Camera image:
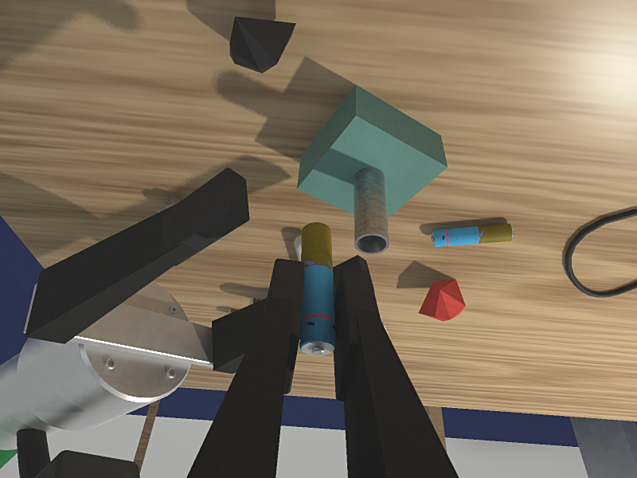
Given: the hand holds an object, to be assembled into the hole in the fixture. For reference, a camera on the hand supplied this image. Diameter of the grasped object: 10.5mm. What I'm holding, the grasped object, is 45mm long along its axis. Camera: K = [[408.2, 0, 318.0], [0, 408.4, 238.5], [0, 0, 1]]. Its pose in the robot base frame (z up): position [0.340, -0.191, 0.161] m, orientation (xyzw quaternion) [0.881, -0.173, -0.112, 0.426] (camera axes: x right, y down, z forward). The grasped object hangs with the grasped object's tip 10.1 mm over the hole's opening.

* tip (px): (316, 231)
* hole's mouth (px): (371, 244)
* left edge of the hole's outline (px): (357, 244)
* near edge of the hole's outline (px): (372, 235)
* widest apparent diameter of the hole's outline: 29 px
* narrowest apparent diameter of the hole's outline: 17 px
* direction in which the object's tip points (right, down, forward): [-0.01, -0.77, 0.63]
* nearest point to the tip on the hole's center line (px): (372, 265)
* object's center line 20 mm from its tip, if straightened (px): (313, 279)
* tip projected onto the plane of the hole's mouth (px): (317, 210)

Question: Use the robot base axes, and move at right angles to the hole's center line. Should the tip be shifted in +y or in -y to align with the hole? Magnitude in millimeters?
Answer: 26.7 mm -y

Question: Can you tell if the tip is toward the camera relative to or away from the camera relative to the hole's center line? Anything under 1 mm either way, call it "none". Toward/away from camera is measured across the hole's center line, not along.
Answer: toward

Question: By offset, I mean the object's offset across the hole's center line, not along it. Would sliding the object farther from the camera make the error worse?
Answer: No

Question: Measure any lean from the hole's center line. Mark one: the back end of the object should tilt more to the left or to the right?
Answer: left

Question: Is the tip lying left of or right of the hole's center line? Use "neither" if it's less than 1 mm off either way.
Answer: left

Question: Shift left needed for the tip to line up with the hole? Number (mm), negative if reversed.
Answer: -20.9

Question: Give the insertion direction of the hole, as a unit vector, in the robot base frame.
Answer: [0.00, 0.00, -1.00]

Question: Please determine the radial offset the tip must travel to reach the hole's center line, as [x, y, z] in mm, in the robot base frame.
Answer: [12.1, -26.7, 0.0]
